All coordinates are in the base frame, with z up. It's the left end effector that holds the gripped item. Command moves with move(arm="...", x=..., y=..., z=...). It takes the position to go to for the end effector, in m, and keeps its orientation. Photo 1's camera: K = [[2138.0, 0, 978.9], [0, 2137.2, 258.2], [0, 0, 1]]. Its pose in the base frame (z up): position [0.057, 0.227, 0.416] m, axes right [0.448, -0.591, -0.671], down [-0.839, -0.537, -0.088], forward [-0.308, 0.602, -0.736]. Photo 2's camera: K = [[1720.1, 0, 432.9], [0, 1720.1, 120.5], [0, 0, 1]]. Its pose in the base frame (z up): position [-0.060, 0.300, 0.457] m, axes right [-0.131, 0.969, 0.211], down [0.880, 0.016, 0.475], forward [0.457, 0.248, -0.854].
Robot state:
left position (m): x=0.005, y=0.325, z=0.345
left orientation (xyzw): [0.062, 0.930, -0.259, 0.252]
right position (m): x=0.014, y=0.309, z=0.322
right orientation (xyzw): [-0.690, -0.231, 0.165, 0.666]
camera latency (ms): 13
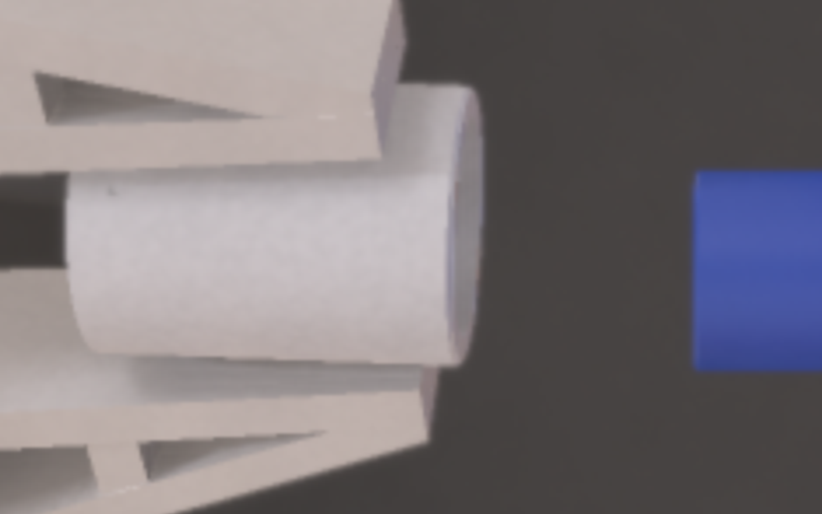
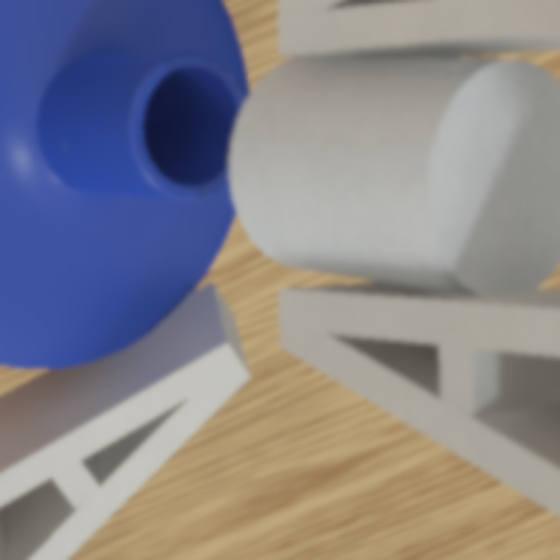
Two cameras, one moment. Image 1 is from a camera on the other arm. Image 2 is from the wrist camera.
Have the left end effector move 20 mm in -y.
move(arm="left", x=0.005, y=0.305, z=0.345)
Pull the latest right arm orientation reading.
[-0.690, -0.231, 0.165, 0.666]
